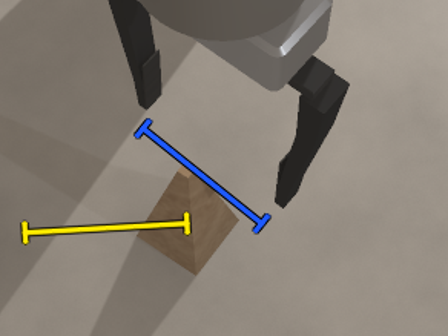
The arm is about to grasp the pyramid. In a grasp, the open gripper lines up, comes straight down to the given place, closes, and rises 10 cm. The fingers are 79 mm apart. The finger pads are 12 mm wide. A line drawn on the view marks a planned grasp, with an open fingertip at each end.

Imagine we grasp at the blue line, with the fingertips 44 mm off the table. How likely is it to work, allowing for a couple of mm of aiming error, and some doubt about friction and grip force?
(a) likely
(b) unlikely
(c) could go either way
a
